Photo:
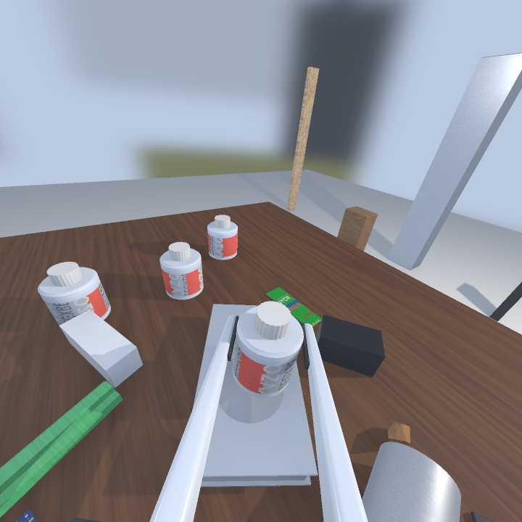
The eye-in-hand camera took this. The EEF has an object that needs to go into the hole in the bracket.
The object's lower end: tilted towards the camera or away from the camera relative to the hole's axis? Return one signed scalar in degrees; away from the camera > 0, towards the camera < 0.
-2
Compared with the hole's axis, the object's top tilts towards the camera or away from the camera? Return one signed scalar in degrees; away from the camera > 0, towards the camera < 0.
2
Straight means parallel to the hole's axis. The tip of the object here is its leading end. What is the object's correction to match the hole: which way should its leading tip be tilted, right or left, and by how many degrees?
Right, 3 degrees
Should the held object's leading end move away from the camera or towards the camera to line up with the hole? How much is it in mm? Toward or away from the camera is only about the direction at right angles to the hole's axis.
Towards, 11 mm
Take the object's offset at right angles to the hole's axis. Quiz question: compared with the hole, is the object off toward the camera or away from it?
Away from it
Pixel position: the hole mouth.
(249, 384)
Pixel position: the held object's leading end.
(260, 369)
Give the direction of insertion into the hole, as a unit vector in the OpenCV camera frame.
[-0.07, 0.83, 0.56]
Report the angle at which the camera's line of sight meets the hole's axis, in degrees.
28°
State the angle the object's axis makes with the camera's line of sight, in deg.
34°
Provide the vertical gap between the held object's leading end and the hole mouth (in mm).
1 mm
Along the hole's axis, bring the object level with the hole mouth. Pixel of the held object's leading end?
(260, 370)
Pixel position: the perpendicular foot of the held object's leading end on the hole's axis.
(250, 383)
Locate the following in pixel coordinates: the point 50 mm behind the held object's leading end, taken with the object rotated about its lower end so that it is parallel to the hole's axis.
(267, 324)
